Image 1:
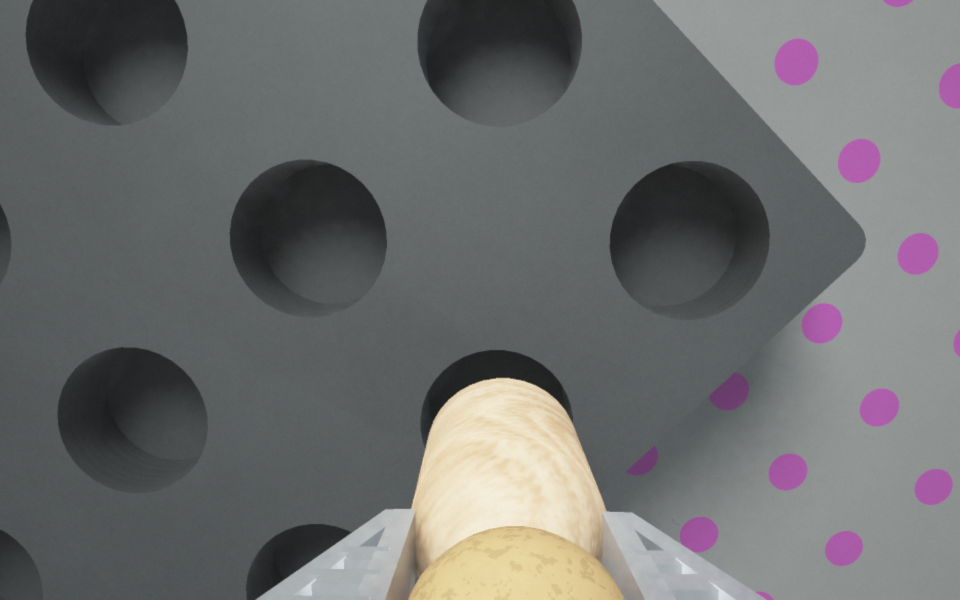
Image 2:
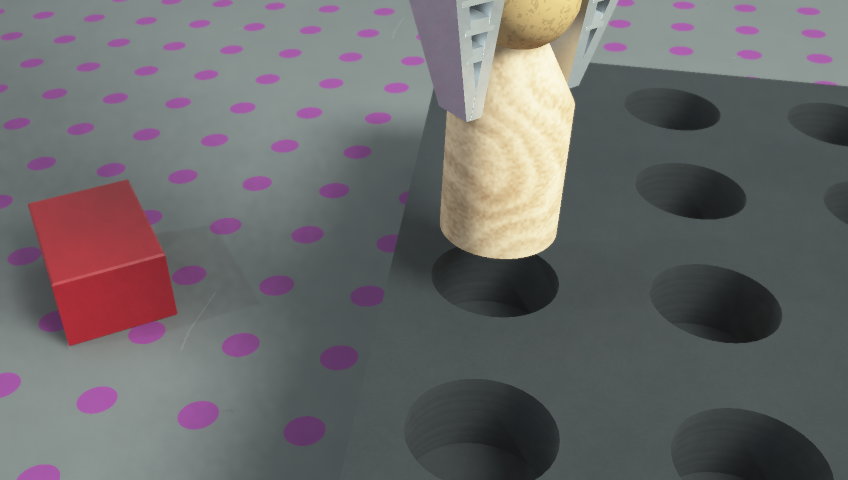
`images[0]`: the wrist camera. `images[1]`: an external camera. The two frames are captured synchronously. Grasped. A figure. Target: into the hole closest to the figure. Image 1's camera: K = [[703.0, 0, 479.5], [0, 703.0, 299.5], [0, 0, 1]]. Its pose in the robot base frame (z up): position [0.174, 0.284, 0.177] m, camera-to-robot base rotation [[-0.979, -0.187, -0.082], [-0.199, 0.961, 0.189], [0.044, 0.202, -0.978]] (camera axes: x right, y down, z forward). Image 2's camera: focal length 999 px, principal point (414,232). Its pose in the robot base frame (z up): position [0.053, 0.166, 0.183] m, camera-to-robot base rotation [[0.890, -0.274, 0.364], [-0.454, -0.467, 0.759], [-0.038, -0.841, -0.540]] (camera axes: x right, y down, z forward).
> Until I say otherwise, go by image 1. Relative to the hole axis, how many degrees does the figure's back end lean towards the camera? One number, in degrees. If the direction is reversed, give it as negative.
0
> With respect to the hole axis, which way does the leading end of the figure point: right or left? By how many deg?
1° left
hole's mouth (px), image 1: (496,424)
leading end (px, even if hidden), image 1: (502,450)
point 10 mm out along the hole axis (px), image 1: (496,441)
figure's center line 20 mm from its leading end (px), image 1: (505,497)
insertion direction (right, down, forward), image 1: [0.02, -0.14, 0.99]
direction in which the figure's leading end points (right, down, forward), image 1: [0.01, -0.14, 0.99]
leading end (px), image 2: (497,226)
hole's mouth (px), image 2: (495,277)
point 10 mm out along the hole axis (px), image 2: (498,243)
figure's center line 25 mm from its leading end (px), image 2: (507,131)
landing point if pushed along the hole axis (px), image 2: (492,279)
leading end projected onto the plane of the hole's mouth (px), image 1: (501,424)
